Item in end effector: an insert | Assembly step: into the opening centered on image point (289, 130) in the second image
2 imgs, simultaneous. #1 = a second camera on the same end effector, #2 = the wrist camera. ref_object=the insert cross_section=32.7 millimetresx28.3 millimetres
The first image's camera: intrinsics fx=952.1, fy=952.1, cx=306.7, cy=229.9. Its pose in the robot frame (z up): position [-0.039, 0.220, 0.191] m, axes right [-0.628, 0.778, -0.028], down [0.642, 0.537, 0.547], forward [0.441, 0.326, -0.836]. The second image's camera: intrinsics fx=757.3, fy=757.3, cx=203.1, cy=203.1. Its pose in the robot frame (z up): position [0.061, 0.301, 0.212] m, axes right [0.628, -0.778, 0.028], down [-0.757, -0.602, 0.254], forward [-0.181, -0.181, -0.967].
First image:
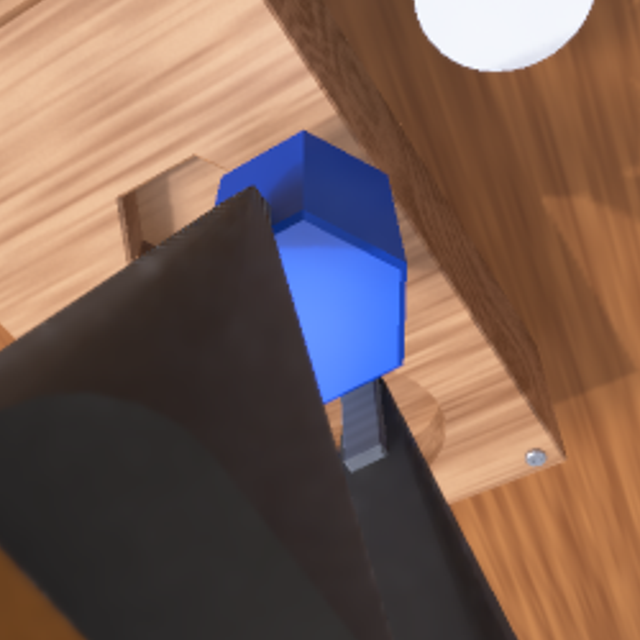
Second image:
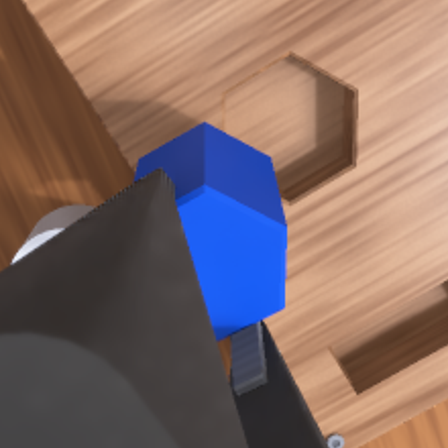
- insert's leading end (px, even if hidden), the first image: (305, 217)
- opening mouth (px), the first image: (203, 236)
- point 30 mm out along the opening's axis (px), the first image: (181, 337)
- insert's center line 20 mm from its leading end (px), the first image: (304, 268)
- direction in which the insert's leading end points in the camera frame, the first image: [0.00, -0.41, 0.91]
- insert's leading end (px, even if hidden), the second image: (205, 191)
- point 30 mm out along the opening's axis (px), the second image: (311, 156)
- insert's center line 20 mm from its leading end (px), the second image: (205, 231)
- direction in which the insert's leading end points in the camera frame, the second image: [0.00, -0.41, 0.91]
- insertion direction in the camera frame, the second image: [-0.03, -0.25, 0.97]
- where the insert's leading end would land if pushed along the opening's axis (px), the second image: (203, 180)
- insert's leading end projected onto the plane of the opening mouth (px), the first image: (306, 186)

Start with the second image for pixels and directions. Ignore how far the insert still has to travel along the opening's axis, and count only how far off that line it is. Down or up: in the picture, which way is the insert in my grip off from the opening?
down

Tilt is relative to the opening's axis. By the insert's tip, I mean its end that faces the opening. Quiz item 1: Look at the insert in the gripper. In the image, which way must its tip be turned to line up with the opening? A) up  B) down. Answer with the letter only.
B

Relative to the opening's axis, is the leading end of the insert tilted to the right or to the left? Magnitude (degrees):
2° right

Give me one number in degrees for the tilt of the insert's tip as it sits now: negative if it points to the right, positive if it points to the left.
-2°

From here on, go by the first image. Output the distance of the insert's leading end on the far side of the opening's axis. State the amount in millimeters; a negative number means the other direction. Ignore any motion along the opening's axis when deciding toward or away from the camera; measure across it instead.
-14.4

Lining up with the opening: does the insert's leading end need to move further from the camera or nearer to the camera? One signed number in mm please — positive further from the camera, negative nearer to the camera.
14.4
